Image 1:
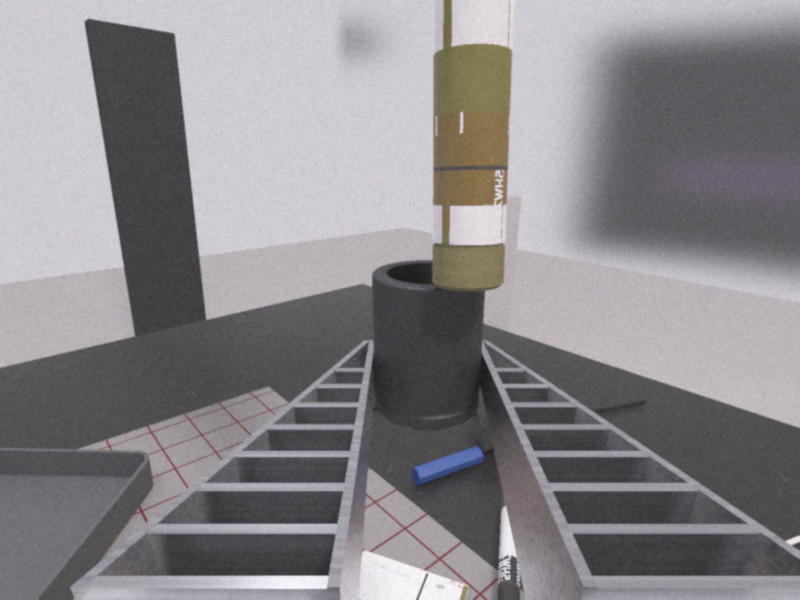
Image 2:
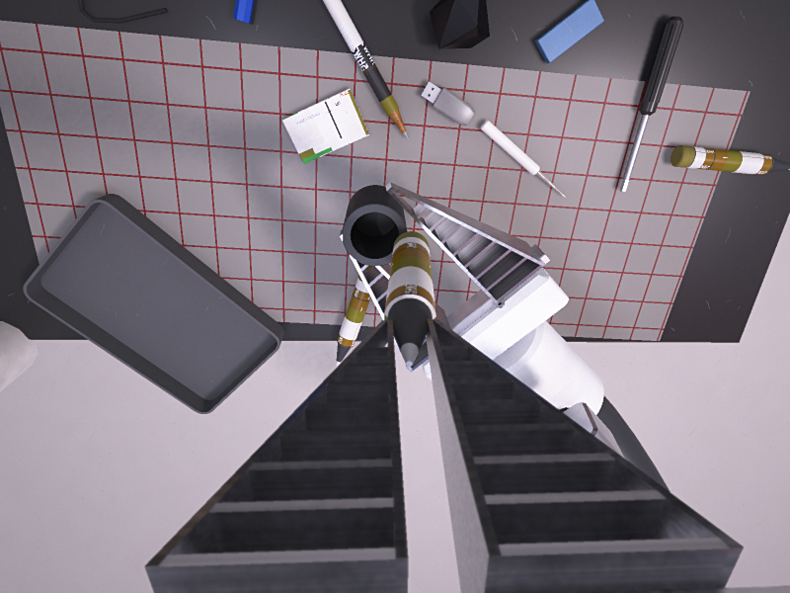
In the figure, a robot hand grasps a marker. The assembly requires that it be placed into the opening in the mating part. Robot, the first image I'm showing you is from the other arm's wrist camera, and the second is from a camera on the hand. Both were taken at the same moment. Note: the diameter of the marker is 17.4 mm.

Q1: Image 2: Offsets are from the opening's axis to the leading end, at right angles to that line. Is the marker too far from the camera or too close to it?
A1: Too far from the camera, by 7.2 mm.
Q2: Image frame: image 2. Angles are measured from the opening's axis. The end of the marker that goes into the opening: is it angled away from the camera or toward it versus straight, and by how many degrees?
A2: Away from the camera, 3.2°
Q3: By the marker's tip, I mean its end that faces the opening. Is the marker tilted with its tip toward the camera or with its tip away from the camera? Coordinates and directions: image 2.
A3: It's tilted 3.2° with its tip away from the camera.
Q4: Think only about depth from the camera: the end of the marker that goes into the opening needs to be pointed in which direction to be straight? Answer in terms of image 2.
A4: Toward the camera
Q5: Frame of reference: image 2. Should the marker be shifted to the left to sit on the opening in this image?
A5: Yes
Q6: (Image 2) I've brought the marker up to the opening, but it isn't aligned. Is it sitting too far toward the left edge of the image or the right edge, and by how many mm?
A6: The right edge, 17.3 mm
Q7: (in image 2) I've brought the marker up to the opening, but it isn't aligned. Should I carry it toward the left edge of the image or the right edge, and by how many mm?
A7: The left edge, 17.3 mm
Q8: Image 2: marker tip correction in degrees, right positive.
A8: -3.6
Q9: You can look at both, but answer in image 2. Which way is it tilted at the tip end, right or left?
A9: right
